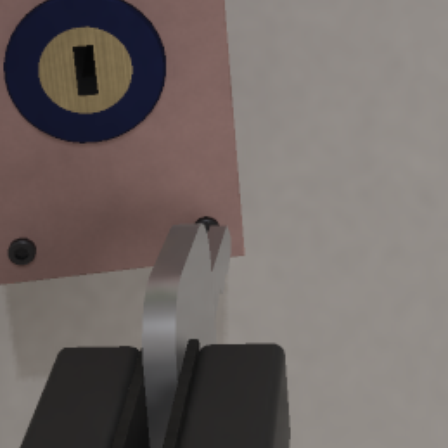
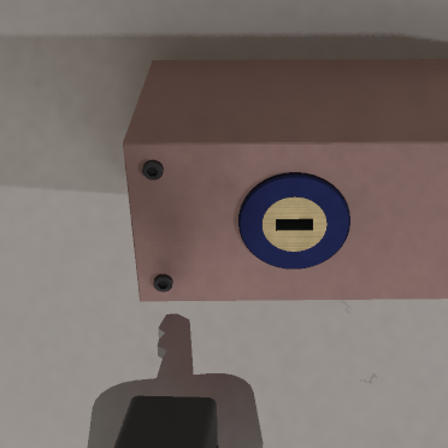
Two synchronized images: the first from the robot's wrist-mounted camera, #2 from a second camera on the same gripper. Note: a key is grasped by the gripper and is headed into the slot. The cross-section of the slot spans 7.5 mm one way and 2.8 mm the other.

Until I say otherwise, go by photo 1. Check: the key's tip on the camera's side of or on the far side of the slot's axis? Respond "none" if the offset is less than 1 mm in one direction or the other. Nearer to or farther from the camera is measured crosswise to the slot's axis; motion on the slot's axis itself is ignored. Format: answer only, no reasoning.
Far side
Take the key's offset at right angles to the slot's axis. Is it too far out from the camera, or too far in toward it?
Too far out from the camera, 23.1 mm.
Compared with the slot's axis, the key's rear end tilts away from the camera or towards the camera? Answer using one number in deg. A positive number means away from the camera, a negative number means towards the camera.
-7
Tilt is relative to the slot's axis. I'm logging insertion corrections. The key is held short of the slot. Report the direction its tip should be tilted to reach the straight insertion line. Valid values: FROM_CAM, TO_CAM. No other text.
TO_CAM
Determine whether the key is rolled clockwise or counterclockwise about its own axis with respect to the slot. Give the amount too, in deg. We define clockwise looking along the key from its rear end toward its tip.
0 degrees
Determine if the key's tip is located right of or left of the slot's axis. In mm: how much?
Right, 19.5 mm
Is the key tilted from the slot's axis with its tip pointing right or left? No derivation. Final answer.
Right
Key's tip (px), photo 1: [222, 241]
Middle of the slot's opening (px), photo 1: [85, 70]
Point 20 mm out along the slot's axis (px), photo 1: [76, 125]
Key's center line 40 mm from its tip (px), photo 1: [179, 379]
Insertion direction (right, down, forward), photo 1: [-0.15, -0.27, 0.95]
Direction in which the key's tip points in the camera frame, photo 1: [0.02, -0.15, 0.99]
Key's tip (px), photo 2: [172, 318]
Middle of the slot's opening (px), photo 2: [294, 224]
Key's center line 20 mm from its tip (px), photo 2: [173, 375]
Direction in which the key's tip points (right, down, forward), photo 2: [-0.15, -0.33, 0.93]
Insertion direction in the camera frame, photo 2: [-0.02, -0.48, 0.88]
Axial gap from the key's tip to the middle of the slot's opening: 8.3 mm
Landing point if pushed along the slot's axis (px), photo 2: [176, 293]
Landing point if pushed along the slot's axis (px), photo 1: [219, 214]
